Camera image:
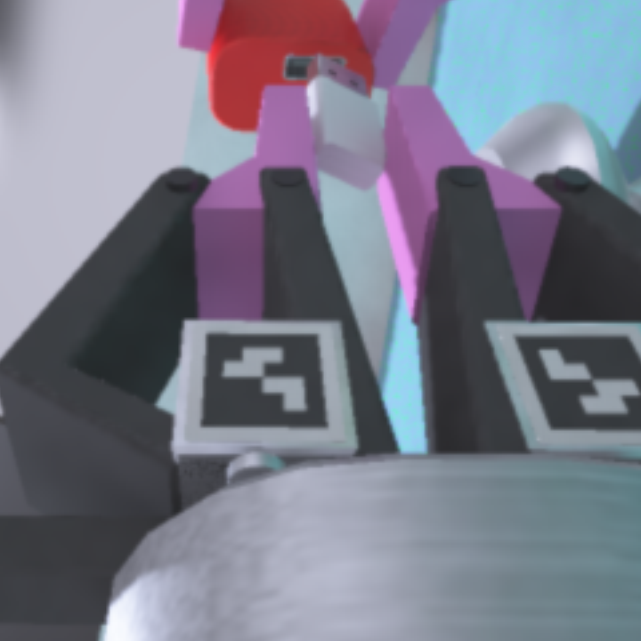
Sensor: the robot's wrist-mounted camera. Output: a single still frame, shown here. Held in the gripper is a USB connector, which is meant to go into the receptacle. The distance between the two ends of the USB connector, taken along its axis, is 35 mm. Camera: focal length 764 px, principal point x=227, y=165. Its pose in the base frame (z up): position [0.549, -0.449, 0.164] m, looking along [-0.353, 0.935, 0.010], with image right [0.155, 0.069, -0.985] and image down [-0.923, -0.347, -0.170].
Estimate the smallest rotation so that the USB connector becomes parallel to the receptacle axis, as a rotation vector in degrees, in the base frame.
[5, -1, 2]
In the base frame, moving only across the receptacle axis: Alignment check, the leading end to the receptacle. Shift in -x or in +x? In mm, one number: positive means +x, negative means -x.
-3
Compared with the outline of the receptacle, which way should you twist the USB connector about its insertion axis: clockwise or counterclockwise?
Twist it counterclockwise.
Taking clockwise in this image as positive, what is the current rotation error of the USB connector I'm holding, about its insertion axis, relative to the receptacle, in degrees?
+24°
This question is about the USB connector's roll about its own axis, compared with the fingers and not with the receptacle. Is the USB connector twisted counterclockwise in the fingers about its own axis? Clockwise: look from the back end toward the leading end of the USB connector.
no
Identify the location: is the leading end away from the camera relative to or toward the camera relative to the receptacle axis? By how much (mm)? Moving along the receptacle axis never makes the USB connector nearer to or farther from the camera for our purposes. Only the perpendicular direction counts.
toward, 1 mm
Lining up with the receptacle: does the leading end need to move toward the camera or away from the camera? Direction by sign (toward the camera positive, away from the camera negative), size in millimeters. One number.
-1
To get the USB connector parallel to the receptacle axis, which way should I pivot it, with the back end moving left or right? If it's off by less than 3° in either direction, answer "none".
right
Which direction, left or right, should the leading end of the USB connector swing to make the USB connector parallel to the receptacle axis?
left
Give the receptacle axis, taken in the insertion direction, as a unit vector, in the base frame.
[0.22, 0.97, 0.14]
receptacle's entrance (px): x=314, y=68
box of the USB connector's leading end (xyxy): [306, 52, 365, 93]
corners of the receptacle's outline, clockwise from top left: x=287, y=56, x=343, y=59, x=340, y=79, x=284, y=77
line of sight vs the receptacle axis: 28°
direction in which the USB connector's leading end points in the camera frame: [0.05, -0.58, 0.81]
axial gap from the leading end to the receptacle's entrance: 7 mm
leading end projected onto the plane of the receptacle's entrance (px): x=331, y=59
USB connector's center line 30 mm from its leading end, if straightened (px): x=361, y=149
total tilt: 5°
